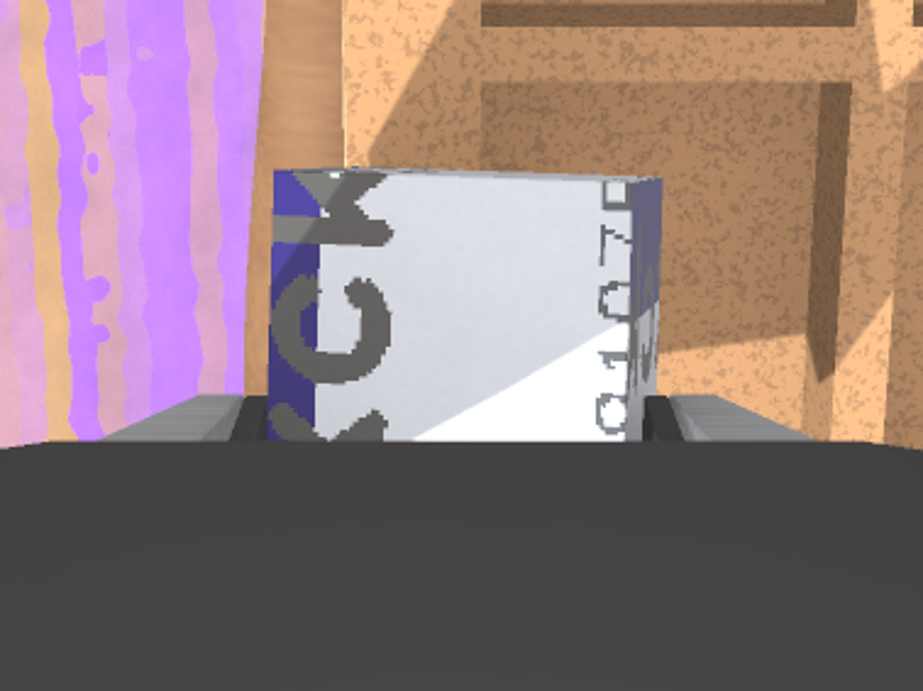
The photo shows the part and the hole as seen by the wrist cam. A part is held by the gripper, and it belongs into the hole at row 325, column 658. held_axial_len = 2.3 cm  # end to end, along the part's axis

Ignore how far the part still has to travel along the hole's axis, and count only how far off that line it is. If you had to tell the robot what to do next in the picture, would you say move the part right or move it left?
I'd say move it right.
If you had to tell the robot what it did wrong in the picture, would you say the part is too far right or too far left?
I'd say it's too far left.
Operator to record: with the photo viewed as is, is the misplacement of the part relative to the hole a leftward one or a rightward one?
Leftward
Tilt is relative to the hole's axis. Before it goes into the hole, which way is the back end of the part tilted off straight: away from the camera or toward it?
The back end is tilted 17° toward the camera.
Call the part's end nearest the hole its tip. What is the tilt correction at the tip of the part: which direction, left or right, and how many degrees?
Left, 10°
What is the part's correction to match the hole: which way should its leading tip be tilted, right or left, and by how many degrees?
Left, 10 degrees
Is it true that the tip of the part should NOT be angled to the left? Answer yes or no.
no
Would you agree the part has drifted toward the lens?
No
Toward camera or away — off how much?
0.6 mm away from the camera.
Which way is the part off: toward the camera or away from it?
Away from the camera, 0.6 mm.
